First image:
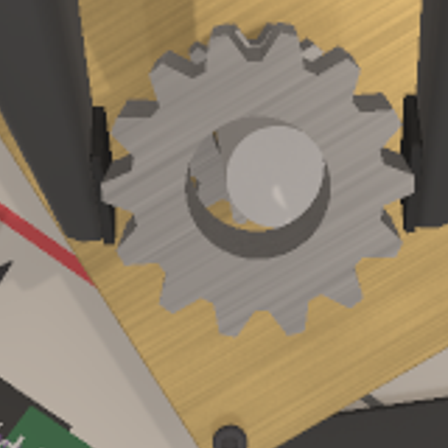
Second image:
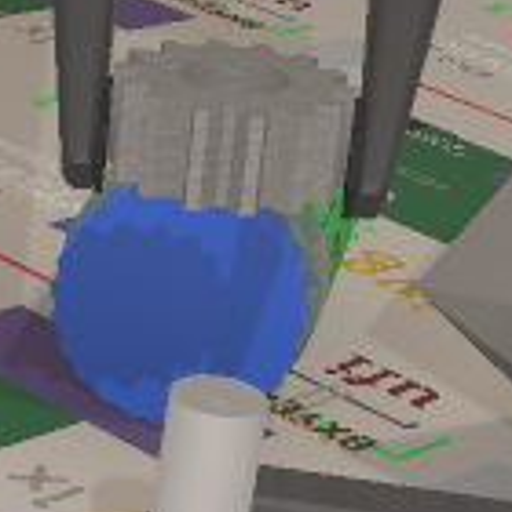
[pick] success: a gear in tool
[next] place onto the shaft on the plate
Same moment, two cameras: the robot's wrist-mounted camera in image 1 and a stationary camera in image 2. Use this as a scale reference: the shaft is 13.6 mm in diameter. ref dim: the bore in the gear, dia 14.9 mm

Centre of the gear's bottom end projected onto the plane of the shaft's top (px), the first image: [244, 128]

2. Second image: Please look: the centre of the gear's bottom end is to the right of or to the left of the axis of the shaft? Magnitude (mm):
4.2 mm left

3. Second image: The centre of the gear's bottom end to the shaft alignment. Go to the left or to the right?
Right
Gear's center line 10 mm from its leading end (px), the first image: [257, 182]
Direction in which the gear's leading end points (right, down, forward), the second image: [-0.08, 0.91, 0.41]
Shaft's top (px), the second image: [219, 395]
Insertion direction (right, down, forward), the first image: [-0.07, -0.21, 0.97]
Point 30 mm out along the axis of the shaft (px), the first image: [295, 222]
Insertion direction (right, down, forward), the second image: [-0.13, 0.91, 0.40]
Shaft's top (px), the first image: [277, 177]

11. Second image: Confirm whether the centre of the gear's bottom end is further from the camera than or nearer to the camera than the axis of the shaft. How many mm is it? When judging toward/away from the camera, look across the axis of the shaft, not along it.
6.5 mm further

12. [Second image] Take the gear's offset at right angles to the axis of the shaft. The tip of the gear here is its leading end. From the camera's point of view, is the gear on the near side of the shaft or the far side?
The far side.
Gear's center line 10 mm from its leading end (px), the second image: [232, 102]
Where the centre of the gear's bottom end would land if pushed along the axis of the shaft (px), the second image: [192, 372]
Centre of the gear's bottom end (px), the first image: [257, 165]

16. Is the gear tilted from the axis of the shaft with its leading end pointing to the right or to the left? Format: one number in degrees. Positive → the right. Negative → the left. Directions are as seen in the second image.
3

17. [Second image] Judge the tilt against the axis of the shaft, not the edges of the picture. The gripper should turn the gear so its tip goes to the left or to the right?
So the tip goes to the left.
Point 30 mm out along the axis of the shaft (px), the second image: [253, 191]
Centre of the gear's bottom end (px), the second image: [224, 172]

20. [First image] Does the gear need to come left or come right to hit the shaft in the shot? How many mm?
Right, 4.3 mm

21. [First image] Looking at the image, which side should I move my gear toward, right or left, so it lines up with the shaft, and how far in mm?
Right, 4.3 mm
